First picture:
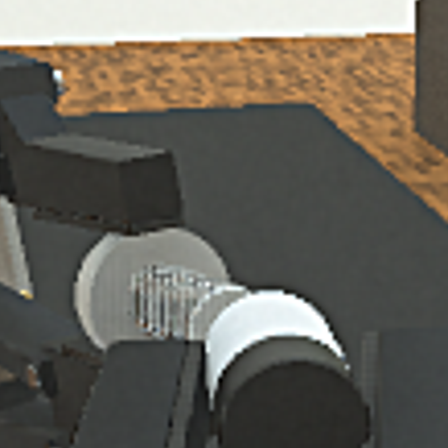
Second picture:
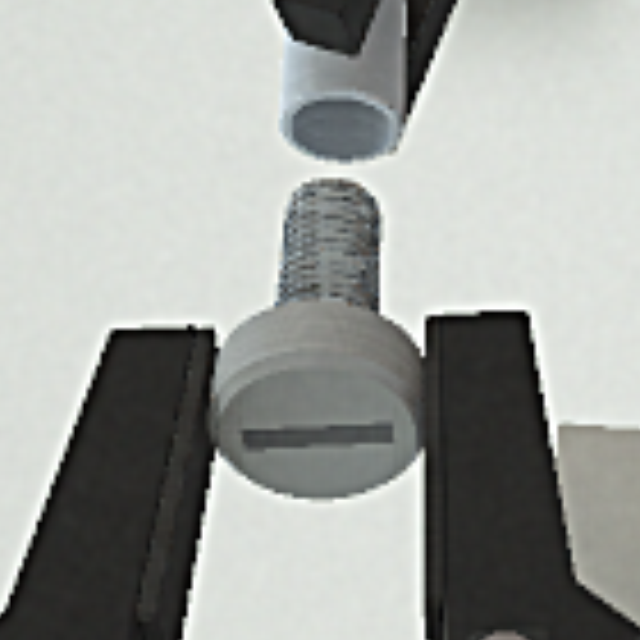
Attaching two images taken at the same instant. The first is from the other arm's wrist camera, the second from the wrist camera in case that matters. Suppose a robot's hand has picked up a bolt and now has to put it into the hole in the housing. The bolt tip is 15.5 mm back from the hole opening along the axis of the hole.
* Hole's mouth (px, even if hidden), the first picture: (268, 353)
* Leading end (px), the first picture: (230, 328)
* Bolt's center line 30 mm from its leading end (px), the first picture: (159, 298)
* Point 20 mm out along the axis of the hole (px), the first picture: (255, 315)
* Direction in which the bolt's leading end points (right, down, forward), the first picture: [0.55, 0.16, -0.82]
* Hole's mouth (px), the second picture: (341, 129)
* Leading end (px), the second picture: (333, 213)
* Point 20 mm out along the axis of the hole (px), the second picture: (336, 260)
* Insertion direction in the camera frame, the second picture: [-0.04, -0.88, 0.48]
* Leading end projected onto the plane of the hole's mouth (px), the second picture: (338, 111)
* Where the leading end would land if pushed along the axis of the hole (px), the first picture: (239, 359)

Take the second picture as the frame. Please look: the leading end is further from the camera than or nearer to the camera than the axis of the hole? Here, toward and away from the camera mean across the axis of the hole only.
Nearer
